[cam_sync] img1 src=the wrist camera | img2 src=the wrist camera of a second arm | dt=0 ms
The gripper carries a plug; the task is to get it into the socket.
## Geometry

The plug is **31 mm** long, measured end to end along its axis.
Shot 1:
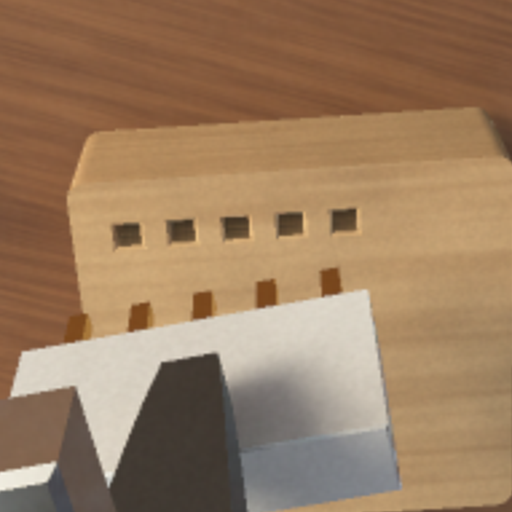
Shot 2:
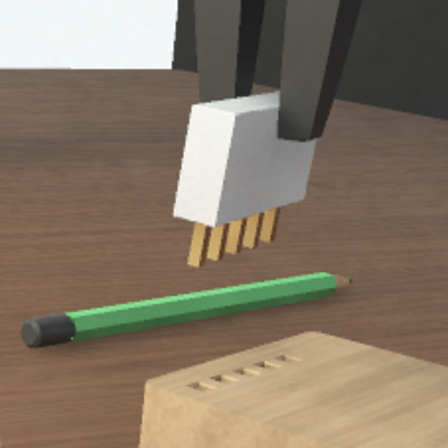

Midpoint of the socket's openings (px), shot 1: [236, 229]
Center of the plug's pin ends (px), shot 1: [205, 299]
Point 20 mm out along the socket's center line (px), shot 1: [234, 305]
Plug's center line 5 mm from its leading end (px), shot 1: [203, 325]
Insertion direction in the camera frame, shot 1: [-0.03, -0.34, 0.94]
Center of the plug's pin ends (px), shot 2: [232, 252]
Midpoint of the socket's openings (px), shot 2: [246, 372]
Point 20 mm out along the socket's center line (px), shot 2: [257, 279]
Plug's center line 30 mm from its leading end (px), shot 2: [260, 107]
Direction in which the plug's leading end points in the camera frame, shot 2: [-0.11, 0.94, 0.33]
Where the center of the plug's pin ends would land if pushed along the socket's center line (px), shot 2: [219, 369]
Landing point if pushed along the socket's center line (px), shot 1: [212, 203]
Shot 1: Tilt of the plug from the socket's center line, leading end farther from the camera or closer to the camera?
Closer
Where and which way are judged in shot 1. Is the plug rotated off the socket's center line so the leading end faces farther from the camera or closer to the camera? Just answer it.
Closer
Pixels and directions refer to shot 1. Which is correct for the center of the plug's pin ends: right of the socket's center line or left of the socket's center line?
Left
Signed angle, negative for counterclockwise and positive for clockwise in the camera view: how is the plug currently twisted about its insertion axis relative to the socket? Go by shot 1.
-8°
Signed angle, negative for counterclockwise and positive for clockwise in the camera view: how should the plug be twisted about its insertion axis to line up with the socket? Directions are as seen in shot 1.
8°
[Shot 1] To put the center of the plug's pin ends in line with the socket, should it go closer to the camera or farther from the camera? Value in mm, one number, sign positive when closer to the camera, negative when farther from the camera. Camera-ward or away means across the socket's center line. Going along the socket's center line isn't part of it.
-4.1
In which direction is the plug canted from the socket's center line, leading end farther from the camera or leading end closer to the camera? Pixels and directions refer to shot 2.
Farther
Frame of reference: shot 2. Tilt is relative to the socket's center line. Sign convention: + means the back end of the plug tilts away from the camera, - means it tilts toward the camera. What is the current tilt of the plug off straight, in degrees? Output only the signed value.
-3
